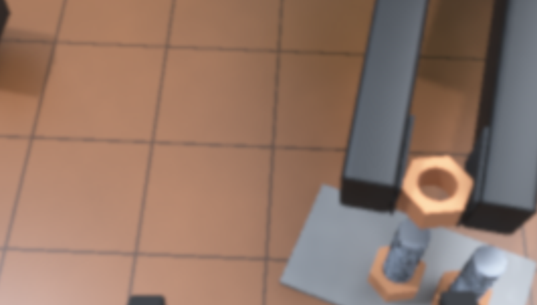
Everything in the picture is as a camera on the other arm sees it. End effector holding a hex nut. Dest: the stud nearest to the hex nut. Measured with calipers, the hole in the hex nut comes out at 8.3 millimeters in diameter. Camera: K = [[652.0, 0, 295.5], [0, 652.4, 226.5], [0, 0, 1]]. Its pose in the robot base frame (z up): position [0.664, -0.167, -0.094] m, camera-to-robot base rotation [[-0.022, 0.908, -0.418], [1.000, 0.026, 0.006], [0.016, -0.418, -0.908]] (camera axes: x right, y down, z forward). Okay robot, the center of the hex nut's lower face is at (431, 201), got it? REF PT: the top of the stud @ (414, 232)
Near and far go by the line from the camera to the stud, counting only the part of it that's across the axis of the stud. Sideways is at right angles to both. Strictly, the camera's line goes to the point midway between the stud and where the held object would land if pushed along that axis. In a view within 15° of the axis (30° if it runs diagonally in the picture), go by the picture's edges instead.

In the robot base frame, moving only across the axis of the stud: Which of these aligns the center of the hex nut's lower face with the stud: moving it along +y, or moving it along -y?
-y
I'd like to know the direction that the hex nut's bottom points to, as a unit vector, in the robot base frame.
[0.08, 0.01, -1.00]
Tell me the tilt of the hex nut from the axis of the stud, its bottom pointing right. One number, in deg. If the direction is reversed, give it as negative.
3
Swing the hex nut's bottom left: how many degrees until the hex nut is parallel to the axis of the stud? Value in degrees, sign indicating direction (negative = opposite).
3
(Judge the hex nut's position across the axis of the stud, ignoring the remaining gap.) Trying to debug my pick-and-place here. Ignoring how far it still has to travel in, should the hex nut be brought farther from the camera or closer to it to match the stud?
Closer
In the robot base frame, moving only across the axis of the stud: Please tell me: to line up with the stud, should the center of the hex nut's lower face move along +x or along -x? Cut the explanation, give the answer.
+x
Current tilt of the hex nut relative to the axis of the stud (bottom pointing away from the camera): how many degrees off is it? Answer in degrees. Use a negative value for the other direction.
-4
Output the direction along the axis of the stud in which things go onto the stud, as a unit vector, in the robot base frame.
[0.00, 0.00, -1.00]
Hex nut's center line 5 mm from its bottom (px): (435, 188)
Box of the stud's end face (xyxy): [397, 217, 431, 248]
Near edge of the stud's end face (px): (408, 246)
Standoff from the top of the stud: 12 mm
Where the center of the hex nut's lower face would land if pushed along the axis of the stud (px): (420, 226)
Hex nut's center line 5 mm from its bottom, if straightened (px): (436, 190)
